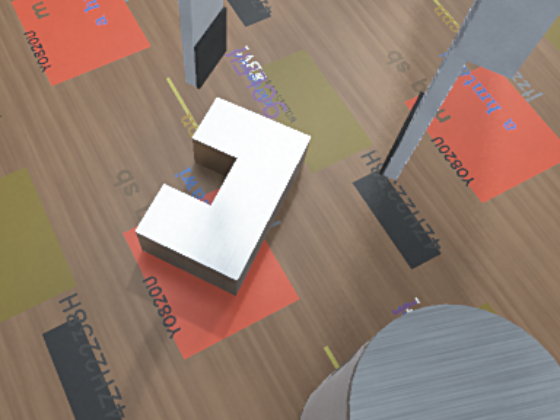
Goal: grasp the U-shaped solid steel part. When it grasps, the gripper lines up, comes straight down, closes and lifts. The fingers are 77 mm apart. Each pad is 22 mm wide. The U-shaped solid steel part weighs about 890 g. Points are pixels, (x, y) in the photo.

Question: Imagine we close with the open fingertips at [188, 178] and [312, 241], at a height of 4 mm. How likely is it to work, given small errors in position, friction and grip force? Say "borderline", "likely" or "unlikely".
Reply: borderline
